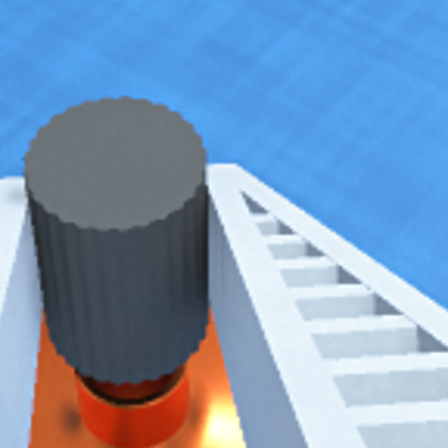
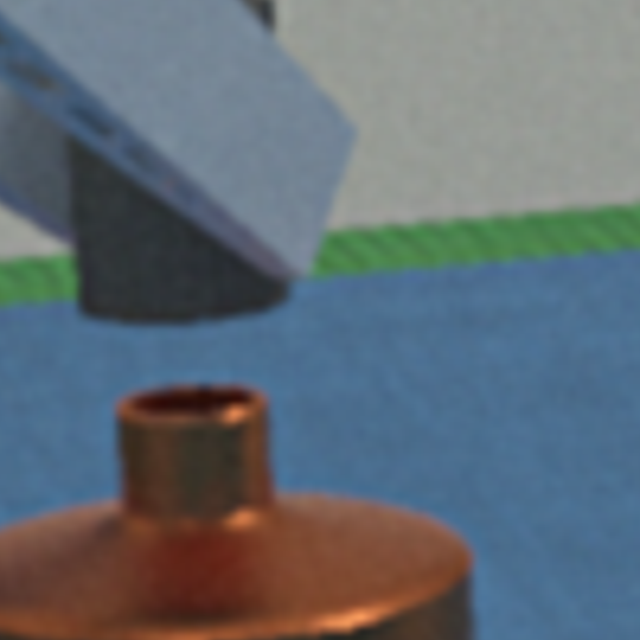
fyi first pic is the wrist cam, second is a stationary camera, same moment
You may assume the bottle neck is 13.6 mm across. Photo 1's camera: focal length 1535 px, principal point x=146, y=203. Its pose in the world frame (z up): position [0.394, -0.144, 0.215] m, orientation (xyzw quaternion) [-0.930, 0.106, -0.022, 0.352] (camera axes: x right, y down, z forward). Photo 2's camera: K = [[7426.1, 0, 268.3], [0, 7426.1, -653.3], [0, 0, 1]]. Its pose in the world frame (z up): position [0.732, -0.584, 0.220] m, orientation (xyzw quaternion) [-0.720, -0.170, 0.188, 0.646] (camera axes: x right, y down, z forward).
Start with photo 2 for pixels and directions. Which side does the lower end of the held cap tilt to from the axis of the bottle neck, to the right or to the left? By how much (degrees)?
0°
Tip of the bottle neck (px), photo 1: x=131, y=359
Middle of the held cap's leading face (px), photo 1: x=127, y=316
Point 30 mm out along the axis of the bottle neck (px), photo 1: x=118, y=191
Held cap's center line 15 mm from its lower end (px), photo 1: x=120, y=232
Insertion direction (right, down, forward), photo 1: [0.03, 0.66, 0.75]
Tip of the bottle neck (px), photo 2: x=191, y=400
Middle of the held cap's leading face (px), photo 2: x=184, y=302
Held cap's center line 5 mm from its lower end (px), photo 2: x=181, y=245
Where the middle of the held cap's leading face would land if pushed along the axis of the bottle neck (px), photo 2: x=189, y=401
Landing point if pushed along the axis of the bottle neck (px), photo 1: x=131, y=361
